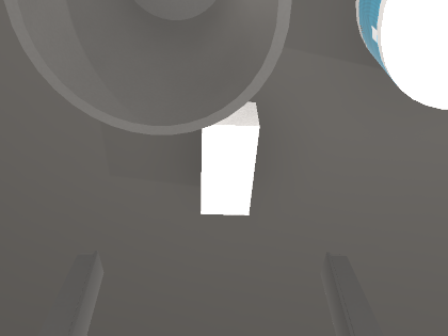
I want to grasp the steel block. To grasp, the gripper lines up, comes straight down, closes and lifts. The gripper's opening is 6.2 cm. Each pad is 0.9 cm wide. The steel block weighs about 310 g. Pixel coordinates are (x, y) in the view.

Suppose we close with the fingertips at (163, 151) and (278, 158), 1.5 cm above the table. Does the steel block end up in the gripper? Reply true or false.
true
